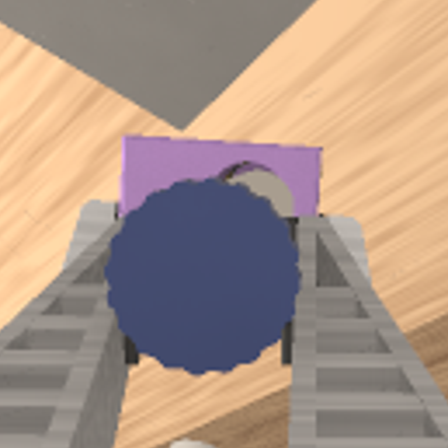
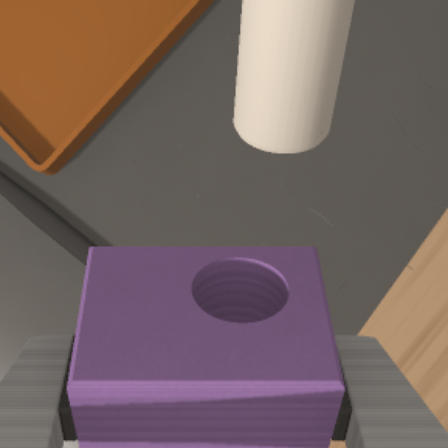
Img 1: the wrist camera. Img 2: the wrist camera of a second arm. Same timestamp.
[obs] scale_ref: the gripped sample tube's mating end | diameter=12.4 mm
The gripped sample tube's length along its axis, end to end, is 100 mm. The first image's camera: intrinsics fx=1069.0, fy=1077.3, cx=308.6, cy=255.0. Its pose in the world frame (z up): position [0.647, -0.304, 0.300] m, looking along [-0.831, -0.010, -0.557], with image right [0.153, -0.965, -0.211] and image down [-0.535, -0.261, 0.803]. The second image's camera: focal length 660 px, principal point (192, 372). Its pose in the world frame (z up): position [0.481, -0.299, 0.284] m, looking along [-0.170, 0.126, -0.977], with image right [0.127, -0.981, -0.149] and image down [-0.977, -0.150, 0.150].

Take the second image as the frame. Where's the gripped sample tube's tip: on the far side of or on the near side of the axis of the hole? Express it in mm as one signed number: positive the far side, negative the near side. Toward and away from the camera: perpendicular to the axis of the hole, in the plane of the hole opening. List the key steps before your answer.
Tip at (280, 130), hole at (240, 288)
Gap along the axis ≈ 26.6 mm
Pushed straight in, it lands at (263, 285)
Its miss has a component of 4.7 px to the far side
Scale that way ≈ 4.16 px/mm
Offset = 4.7 / 4.16 = 1.1 mm
=> 1.1

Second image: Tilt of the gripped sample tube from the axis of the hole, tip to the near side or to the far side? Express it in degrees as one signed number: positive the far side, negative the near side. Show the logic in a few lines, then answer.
Tip at (280, 130)
10 mm back along its center line: (291, 51)
If it were straight, that would be at (289, 51)
The difference has a component of 0.0 px to the near side
At about 3.62 px/mm, that's 0.0 / 3.62 = 0.0 mm
Its tail end leans asin(0.0 / 10) = 0° that way
=> 0
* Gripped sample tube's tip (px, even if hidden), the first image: (258, 206)
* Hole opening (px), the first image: (247, 201)
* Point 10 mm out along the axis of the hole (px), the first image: (243, 204)
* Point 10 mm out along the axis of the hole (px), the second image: (244, 237)
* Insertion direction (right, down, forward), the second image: [0.00, 0.66, 0.75]
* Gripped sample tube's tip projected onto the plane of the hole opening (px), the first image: (266, 199)
